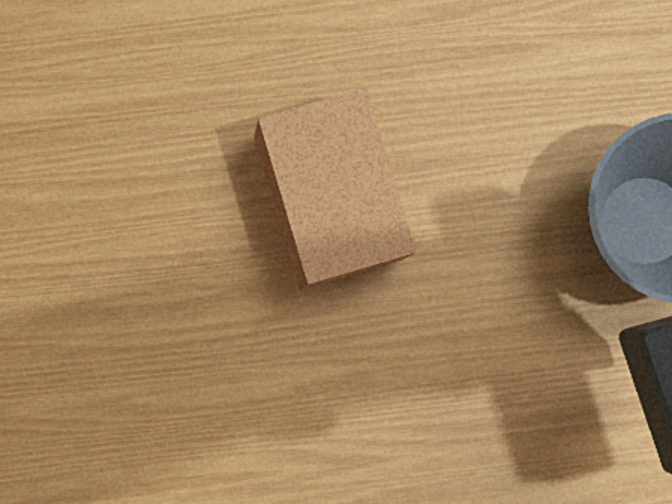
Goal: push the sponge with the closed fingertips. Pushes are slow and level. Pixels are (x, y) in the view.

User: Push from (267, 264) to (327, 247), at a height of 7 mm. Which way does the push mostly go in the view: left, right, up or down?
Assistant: right

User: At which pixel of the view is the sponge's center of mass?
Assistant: (331, 192)

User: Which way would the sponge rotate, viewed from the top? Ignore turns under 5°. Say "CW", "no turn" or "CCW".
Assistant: CCW
